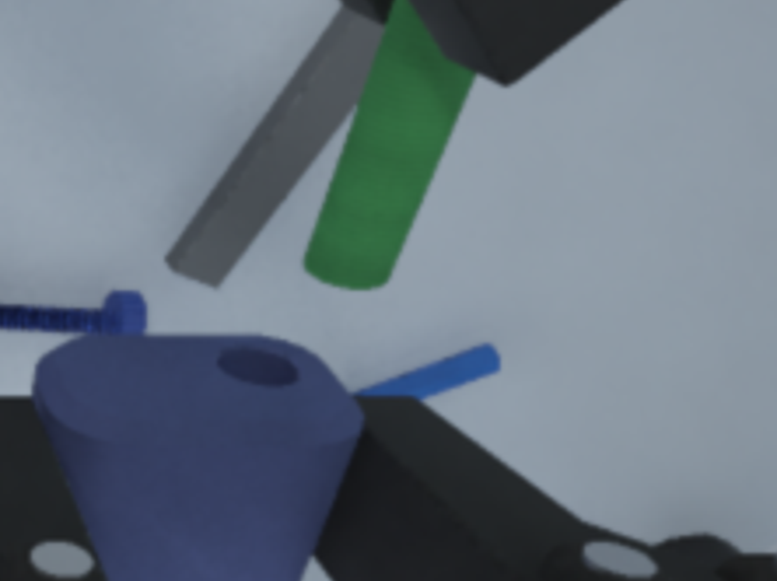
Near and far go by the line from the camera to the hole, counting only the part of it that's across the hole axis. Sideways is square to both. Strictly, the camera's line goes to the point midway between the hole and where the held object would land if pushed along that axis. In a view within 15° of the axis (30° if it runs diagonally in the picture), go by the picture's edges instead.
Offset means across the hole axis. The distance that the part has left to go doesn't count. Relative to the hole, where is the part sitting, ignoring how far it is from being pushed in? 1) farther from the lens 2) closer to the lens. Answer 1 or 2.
2
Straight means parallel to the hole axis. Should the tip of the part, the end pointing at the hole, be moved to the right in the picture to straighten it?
Yes
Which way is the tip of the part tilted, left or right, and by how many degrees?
Left, 2 degrees
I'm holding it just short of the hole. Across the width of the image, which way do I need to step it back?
To the left.
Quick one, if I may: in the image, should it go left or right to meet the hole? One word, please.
left
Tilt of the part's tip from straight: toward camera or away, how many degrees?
Away, 6°
